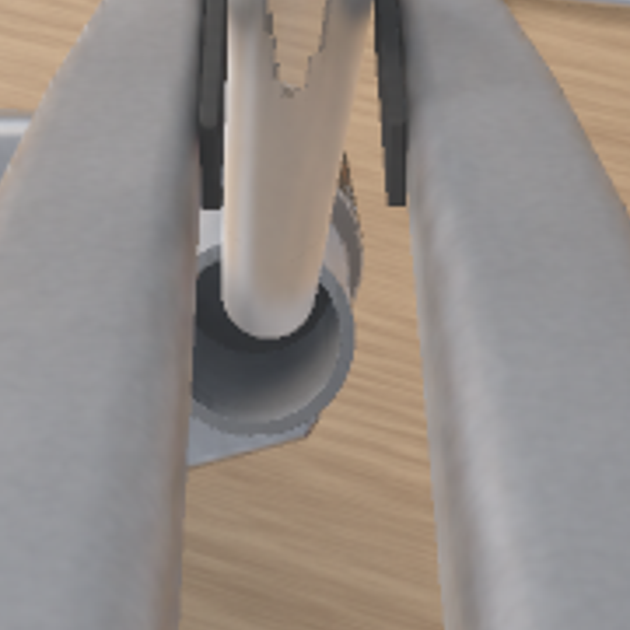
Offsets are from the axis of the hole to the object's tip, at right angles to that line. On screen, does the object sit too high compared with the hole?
Yes
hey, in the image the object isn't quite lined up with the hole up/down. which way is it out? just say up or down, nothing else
up
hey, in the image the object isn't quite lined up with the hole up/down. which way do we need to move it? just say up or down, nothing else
down
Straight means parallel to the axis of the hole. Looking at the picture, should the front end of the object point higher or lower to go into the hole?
higher
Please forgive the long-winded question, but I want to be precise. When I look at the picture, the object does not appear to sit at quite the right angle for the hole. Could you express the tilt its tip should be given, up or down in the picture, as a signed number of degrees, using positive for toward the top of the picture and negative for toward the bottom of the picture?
+22°
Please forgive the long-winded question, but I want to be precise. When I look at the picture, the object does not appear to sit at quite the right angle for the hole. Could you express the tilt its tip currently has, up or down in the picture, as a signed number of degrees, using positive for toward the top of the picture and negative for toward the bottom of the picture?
-22°
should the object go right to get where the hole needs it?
no
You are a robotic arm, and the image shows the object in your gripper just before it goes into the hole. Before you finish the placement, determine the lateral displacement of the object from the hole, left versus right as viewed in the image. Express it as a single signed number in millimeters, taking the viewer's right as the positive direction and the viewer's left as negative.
+1.4 mm
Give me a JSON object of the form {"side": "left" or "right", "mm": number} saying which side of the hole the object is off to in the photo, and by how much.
{"side": "right", "mm": 1.4}
